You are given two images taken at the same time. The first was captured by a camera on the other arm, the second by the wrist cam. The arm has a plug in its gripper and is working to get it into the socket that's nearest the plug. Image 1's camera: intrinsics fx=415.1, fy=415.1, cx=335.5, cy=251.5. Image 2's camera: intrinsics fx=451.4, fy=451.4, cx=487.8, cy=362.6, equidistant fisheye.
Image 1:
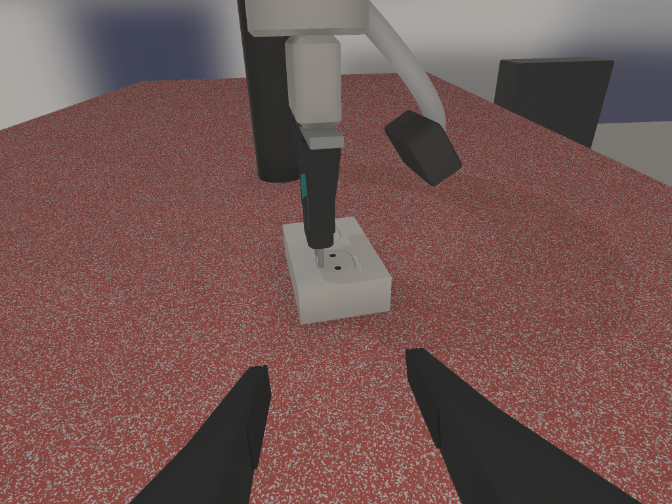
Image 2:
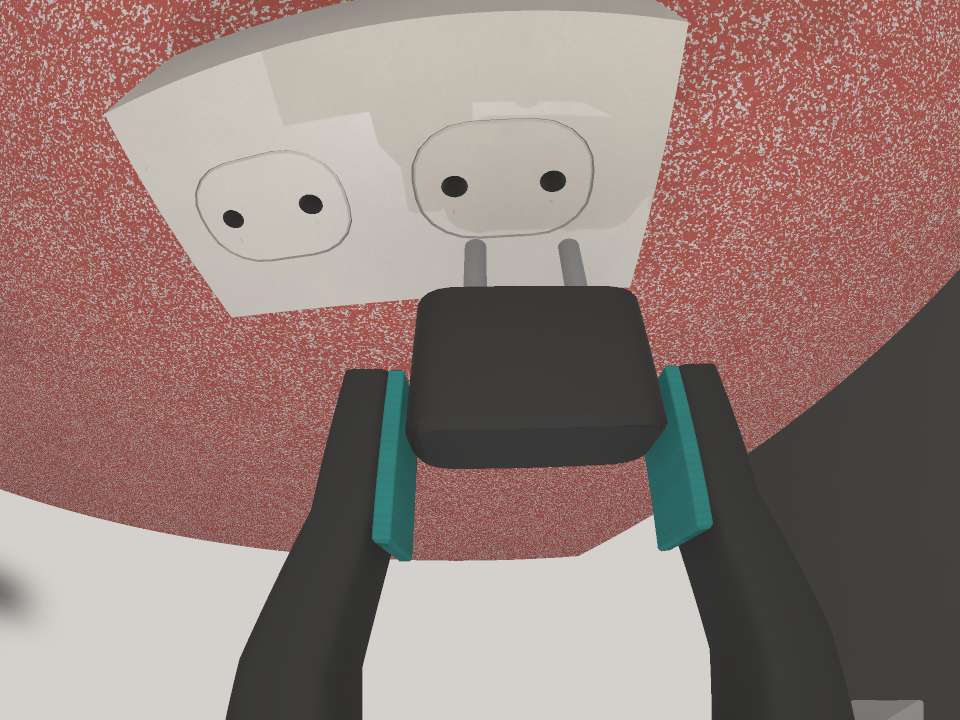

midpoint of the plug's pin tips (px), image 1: (319, 260)
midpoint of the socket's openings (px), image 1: (335, 261)
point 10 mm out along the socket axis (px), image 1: (334, 249)
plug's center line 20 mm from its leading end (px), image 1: (318, 235)
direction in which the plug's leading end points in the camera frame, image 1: [0.02, 0.89, 0.46]
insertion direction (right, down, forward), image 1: [0.03, 0.87, 0.49]
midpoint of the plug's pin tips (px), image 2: (522, 244)
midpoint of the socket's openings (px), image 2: (503, 183)
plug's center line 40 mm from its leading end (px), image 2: (536, 423)
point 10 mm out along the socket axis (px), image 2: (507, 214)
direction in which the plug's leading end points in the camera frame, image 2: [-0.01, -0.83, 0.55]
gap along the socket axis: 4 mm
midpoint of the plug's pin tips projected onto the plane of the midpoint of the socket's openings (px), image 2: (520, 230)
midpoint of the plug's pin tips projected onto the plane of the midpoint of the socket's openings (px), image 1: (319, 265)

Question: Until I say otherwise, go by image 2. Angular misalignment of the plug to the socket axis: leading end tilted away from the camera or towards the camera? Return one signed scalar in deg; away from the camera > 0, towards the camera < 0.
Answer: +0.9

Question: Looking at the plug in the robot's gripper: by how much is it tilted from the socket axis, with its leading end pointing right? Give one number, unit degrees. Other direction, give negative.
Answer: +1.5

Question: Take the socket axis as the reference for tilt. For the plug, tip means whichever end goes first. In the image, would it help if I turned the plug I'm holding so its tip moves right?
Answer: No

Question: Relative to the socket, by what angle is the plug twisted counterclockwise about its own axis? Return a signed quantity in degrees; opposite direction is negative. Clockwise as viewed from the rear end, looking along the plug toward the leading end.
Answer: -2.2

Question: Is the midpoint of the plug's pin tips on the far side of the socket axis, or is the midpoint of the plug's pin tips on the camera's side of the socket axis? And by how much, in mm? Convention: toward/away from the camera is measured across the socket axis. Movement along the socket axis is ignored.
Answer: far side, 13 mm

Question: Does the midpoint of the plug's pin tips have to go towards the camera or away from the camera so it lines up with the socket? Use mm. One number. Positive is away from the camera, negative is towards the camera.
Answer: -13

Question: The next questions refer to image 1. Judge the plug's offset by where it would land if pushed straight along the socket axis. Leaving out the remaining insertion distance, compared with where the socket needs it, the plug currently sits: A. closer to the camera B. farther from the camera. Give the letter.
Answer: A

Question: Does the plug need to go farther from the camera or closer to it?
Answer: Farther from the camera, by 5 mm.
